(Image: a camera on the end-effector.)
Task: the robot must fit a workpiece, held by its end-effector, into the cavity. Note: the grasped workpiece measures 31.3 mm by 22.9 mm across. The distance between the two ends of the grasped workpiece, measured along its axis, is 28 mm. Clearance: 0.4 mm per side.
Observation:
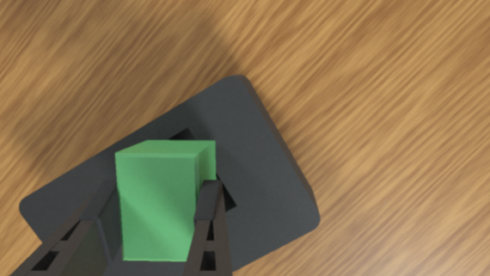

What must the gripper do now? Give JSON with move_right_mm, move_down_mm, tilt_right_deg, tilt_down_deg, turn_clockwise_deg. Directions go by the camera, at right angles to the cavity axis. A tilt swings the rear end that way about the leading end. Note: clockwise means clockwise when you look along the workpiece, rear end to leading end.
{"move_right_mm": -0.1, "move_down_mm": 0.0, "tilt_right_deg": 1, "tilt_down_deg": 3, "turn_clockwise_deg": -30}
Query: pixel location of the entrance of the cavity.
(184, 183)
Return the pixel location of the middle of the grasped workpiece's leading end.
(183, 185)
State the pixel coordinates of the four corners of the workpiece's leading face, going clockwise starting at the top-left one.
(151, 142), (212, 143), (214, 225), (155, 225)
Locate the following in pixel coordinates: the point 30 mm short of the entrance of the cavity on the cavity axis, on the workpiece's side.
(159, 216)
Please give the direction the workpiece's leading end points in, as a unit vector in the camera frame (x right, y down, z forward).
[0.04, -0.18, 0.98]
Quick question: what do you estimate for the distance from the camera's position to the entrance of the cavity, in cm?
14.1 cm
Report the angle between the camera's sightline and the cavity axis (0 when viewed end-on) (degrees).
21 degrees
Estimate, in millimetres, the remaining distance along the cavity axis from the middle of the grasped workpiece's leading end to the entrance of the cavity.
1 mm
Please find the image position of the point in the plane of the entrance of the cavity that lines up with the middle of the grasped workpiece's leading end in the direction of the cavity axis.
(184, 184)
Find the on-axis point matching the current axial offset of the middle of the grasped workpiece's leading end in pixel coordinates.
(183, 184)
